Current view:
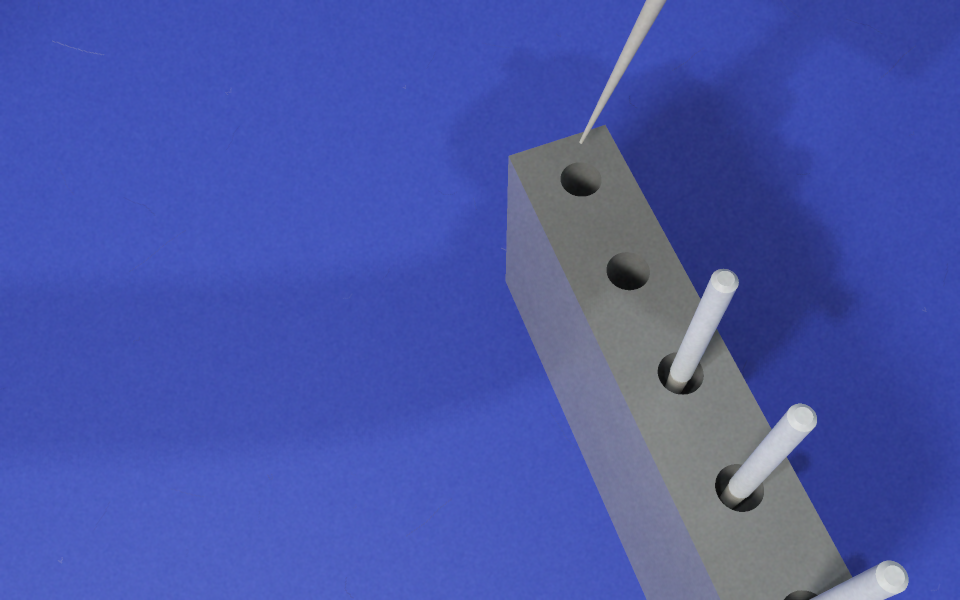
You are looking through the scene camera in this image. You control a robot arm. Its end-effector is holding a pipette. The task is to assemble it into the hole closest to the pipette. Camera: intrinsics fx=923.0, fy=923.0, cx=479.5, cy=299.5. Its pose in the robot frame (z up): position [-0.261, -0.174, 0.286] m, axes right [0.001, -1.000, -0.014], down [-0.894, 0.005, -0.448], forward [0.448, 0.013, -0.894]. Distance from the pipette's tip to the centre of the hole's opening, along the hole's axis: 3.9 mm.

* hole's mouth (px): (581, 179)
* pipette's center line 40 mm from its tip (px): (648, 14)
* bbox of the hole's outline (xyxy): [560, 162, 601, 196]
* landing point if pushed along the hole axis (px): (579, 151)
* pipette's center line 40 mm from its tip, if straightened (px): (595, 40)
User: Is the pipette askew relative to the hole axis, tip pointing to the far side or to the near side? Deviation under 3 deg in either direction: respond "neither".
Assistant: near side
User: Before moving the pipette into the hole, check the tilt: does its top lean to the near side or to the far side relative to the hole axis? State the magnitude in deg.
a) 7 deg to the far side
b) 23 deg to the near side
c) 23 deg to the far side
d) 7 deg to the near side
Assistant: c
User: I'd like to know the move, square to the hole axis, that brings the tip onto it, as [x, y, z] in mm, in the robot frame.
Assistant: [-9.4, 0.1, 0.0]
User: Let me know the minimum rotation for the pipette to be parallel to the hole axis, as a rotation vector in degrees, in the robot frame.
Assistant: [-21, -19, 0]
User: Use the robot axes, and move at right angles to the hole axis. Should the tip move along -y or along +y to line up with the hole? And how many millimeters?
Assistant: +y, 0.1 mm
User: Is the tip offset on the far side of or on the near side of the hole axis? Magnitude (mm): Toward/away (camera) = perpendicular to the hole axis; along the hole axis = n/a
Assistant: far side, 9.3 mm
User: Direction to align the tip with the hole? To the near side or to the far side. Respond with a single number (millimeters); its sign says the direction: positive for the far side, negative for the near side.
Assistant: -9.3
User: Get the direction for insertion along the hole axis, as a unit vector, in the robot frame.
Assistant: [0.00, 0.00, -1.00]
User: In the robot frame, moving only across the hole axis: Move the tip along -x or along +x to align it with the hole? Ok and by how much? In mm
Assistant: -x, 9.4 mm
